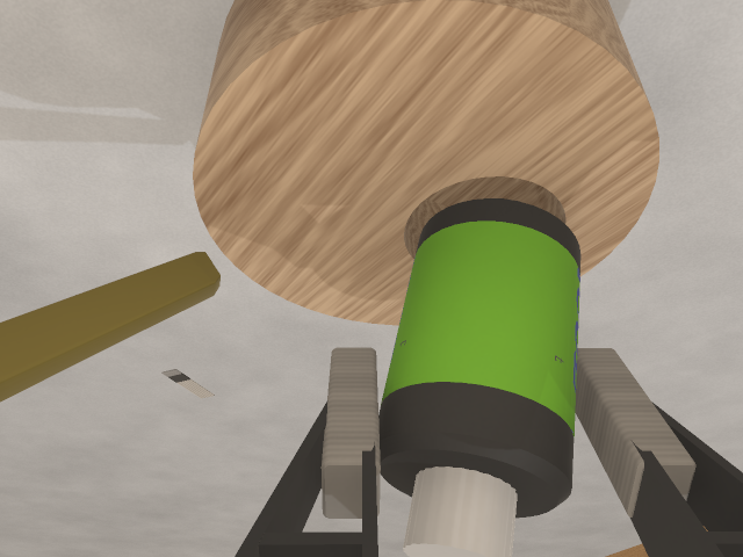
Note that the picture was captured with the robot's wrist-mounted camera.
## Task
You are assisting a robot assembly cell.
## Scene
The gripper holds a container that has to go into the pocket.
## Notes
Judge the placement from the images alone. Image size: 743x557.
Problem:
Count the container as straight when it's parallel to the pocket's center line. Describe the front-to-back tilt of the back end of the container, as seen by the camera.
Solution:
Leaning toward the camera

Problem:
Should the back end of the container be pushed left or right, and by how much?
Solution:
Right, 12°

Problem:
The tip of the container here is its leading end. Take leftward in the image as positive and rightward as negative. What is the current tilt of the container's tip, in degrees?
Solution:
-12°

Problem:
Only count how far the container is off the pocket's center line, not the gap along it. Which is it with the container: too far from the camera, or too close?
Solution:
Too far from the camera, 0.8 mm.

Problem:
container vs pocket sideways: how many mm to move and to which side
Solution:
2.6 mm, left
